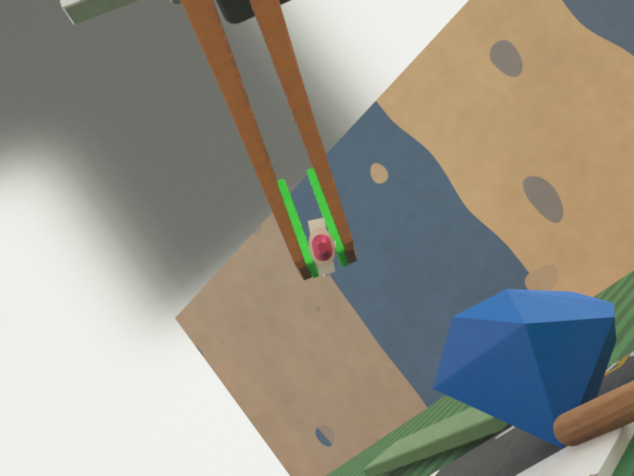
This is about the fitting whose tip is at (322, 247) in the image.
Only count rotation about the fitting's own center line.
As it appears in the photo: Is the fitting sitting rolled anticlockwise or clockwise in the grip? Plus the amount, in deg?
9 degrees clockwise
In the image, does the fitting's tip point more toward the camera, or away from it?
Toward
